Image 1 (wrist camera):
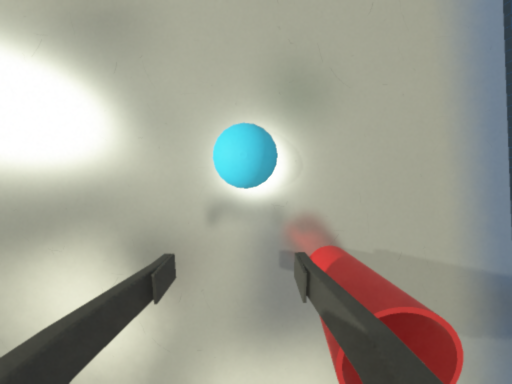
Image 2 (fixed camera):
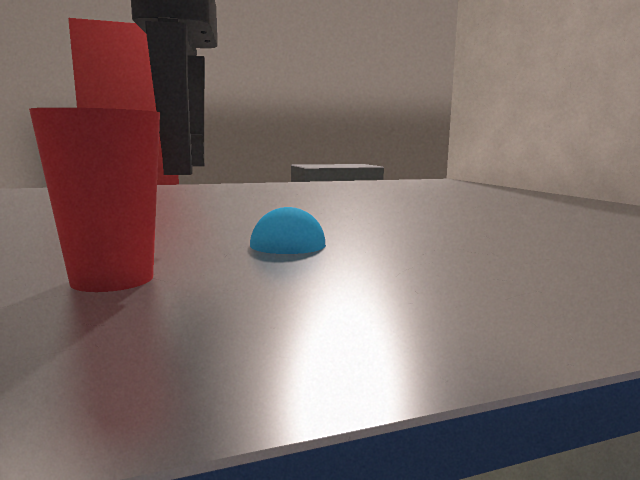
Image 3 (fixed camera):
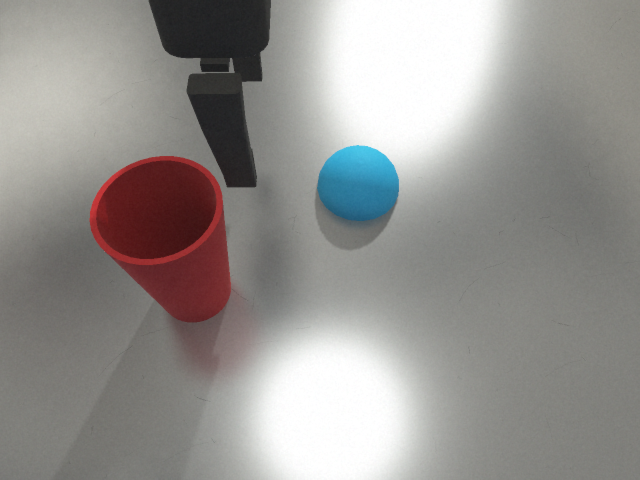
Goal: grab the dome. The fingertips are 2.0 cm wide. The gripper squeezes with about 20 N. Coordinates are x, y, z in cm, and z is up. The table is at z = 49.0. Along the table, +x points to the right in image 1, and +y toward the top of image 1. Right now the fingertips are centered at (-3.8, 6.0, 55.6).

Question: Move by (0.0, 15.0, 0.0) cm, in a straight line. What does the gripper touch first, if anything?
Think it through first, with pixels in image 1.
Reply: Path of the gripper's tip: (234, 265) to (231, 53)
Height above the table: 6.6 cm to 6.6 cm
Nothing is in the way.
Answer: Nothing

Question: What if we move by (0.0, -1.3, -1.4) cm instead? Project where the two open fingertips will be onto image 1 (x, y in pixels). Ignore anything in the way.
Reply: (183, 271) and (290, 270)

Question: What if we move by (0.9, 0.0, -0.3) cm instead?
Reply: (189, 263) and (305, 262)

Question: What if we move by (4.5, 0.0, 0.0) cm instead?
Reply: (234, 265) and (352, 264)

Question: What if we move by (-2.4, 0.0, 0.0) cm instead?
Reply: (144, 265) and (262, 264)

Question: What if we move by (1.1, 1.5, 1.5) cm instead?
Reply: (181, 256) and (315, 255)

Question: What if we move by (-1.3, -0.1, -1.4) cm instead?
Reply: (167, 258) and (275, 257)

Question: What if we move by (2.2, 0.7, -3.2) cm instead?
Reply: (213, 241) and (311, 240)
